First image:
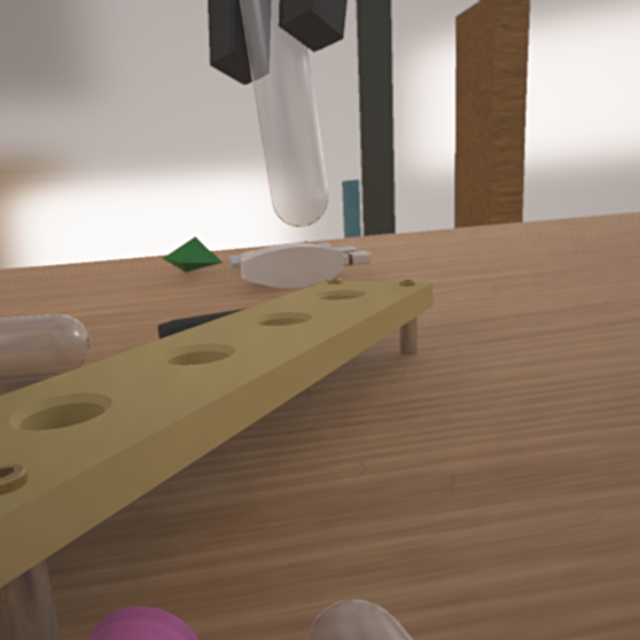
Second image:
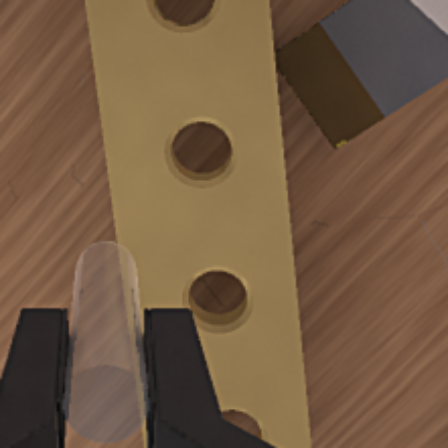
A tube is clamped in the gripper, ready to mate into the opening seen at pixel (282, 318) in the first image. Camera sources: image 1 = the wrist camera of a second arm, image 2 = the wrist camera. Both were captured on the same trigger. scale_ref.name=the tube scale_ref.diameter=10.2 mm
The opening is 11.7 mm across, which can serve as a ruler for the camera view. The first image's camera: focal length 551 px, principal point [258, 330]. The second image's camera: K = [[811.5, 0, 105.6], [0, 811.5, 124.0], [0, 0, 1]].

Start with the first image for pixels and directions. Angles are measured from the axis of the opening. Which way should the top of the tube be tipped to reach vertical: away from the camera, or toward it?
toward
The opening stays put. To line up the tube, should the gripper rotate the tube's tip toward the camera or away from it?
Rotate the tip 6.1° away from the camera.
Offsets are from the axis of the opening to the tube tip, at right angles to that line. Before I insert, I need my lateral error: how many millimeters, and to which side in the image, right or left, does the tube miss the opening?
5.5 mm, right
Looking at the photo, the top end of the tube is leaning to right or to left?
left
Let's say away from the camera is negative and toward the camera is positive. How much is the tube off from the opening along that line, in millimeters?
+24.1 mm
